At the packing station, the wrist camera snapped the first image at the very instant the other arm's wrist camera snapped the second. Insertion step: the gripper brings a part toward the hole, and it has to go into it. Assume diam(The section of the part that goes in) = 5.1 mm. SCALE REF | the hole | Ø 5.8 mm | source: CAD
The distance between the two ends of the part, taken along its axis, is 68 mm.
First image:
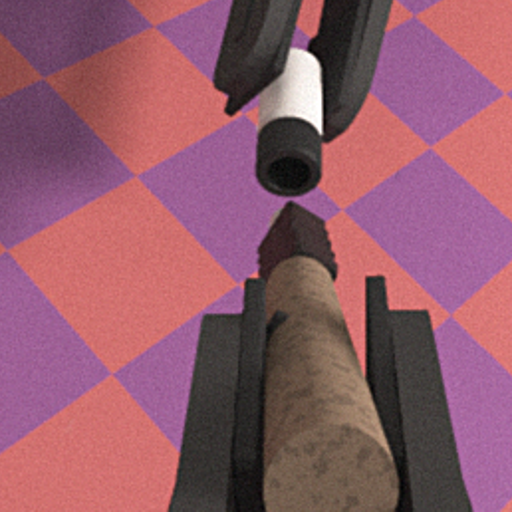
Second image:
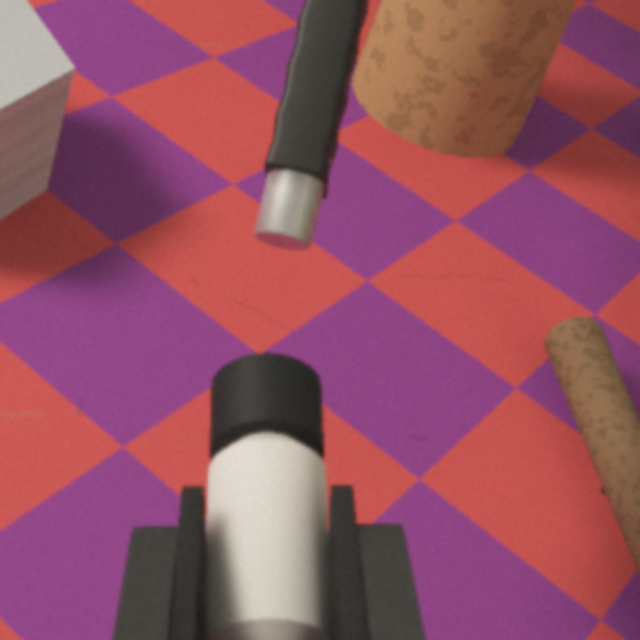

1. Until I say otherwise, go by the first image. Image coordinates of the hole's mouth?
(288, 174)
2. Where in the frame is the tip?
(289, 226)
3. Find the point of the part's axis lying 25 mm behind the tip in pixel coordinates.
(299, 286)
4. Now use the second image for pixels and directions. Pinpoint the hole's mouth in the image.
(266, 383)
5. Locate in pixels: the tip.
(282, 241)
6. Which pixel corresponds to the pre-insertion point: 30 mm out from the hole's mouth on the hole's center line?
(263, 129)
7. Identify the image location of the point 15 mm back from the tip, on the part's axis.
(318, 82)
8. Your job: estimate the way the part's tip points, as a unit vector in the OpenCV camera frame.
[-0.22, 0.93, -0.29]
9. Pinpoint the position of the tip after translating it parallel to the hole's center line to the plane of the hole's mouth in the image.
(284, 362)
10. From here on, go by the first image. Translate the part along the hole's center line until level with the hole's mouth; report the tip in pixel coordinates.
(290, 155)
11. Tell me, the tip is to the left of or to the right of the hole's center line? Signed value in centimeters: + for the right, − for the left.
0.0
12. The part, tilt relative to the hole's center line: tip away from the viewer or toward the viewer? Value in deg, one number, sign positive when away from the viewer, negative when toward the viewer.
+30
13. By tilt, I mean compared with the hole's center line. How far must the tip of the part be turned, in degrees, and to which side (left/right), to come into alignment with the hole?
2 degrees, right
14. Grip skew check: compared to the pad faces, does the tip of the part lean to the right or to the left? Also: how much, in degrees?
3° left
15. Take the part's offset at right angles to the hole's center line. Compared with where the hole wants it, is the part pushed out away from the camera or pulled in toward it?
Pulled in
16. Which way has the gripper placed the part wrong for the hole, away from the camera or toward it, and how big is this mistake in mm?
Toward the camera, 3 mm.
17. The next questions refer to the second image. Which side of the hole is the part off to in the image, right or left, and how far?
Right, 1 mm
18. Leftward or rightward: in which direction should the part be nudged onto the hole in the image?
Leftward
